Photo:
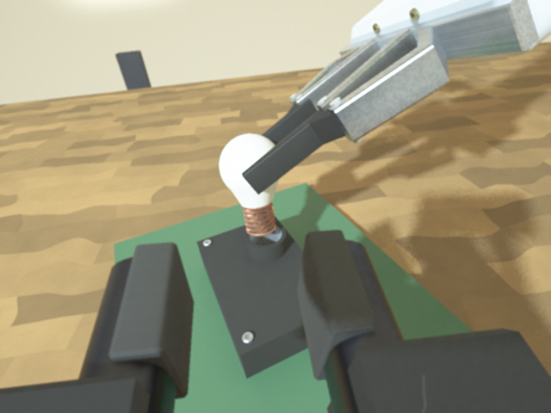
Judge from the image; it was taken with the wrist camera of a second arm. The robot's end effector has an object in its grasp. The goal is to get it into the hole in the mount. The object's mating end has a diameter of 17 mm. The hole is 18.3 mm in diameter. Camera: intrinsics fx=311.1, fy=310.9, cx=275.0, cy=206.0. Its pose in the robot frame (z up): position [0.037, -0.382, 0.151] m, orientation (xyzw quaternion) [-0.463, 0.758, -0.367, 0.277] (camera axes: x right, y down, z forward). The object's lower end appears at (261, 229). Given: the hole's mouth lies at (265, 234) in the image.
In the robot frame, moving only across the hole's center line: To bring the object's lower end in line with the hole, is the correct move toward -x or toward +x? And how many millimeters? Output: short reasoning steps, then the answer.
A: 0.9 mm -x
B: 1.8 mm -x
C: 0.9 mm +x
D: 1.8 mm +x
Move to the right ≈ 1.8 mm, along [-0.31, -0.95, 0.00]
Move further from the camera ≈ -1.3 mm, along [0.95, -0.31, 0.00]
x: 1.8 × -0.31 + -1.3 × 0.95 = -1.8 mm
Answer: B
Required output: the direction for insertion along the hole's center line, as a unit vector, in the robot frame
[0.00, 0.00, -1.00]
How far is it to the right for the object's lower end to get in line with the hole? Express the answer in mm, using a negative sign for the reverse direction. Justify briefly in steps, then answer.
Bottom at (261, 229), hole at (265, 234)
Gap along the axis ≈ 2.8 mm
Pushed straight in, it lands at (262, 233)
Its miss has a component of 3.3 px to the left
Scale that way ≈ 1.79 px/mm
Offset = 3.3 / 1.79 = 1.8 mm
Answer: 1.8
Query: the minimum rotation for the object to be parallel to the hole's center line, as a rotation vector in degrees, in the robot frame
[-3, -13, 0]
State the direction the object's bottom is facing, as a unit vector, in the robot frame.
[-0.22, 0.05, -0.97]
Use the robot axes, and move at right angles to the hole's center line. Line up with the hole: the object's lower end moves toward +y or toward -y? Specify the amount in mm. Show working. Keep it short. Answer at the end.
Move to the right ≈ 1.8 mm, along [-0.31, -0.95, 0.00]
Move further from the camera ≈ -1.3 mm, along [0.95, -0.31, 0.00]
y: 1.8 × -0.95 + -1.3 × -0.31 = -1.3 mm
Answer: 1.3 mm -y
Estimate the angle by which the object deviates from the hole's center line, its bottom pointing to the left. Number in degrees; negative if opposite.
-1
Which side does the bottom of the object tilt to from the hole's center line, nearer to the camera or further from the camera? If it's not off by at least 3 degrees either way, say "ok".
Nearer
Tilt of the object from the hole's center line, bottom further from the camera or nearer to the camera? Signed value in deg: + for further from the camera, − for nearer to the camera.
-13
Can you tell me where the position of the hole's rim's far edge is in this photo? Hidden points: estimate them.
(264, 224)
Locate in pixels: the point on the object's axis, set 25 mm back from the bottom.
(254, 187)
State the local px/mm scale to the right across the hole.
1.8
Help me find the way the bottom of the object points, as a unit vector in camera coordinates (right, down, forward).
[0.13, 0.92, 0.38]
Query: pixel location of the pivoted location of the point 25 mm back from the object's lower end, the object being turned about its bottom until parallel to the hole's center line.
(256, 191)
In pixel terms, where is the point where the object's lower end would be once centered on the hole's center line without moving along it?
(264, 230)
